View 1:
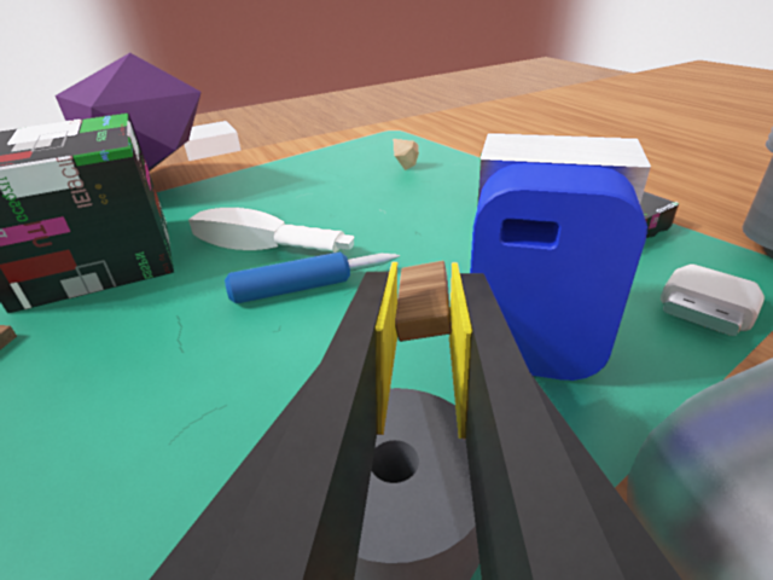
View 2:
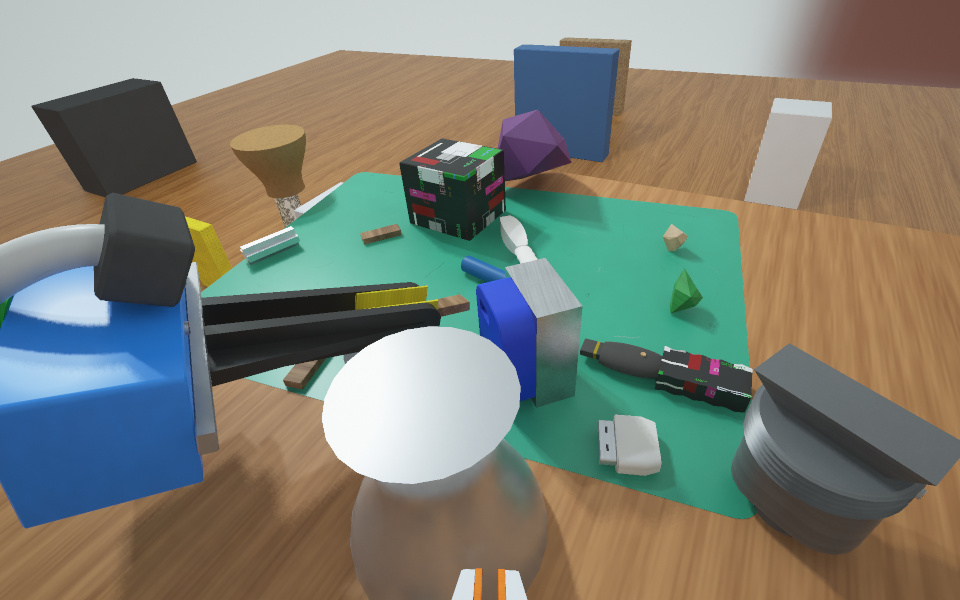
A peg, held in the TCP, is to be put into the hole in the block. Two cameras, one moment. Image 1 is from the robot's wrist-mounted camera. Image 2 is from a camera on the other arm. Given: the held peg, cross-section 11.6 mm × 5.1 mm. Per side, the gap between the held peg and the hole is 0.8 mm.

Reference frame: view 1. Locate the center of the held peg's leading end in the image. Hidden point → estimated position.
(424, 272)
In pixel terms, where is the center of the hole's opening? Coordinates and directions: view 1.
(529, 233)
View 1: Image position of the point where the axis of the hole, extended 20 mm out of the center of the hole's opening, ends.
(526, 278)
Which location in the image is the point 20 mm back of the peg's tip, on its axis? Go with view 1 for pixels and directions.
(423, 305)
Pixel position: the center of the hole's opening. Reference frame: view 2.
(484, 311)
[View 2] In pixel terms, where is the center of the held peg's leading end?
(465, 302)
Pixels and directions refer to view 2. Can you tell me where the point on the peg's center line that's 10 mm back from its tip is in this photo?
(448, 305)
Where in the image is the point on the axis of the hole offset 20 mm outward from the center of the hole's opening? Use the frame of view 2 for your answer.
(444, 321)
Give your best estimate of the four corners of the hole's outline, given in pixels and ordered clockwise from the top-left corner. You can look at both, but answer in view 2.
(479, 298), (488, 314), (488, 325), (480, 308)
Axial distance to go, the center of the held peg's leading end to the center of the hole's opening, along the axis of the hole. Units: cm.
0.34 cm
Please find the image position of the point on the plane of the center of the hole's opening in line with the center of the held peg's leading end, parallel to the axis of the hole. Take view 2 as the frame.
(471, 300)
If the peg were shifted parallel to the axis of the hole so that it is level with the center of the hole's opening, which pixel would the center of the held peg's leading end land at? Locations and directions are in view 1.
(427, 265)
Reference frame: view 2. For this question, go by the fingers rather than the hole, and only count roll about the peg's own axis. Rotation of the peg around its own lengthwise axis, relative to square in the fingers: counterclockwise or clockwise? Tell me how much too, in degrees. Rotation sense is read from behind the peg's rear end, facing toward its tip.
12.0° counterclockwise
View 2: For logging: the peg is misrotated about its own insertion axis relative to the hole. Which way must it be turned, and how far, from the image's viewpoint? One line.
clockwise 12.1 degrees
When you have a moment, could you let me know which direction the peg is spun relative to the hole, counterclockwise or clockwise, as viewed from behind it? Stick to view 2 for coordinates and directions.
Counterclockwise
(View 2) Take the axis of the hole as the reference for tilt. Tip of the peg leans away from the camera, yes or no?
Yes
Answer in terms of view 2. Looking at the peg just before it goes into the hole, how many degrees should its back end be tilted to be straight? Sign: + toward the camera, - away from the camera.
-15.2°
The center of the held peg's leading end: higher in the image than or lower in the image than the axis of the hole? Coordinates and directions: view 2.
higher
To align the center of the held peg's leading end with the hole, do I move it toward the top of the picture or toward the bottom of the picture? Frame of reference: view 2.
down
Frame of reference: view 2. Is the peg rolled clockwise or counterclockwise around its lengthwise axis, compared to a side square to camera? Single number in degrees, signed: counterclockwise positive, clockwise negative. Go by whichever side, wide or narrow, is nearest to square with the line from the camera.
-27.0
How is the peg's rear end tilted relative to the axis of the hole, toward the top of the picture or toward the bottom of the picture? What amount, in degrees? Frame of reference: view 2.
1.1° up
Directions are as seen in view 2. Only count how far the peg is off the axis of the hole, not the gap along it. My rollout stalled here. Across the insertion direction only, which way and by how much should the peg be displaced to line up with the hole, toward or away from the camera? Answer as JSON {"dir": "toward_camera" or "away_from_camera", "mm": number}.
{"dir": "toward_camera", "mm": 27.3}
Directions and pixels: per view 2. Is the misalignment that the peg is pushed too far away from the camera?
Yes
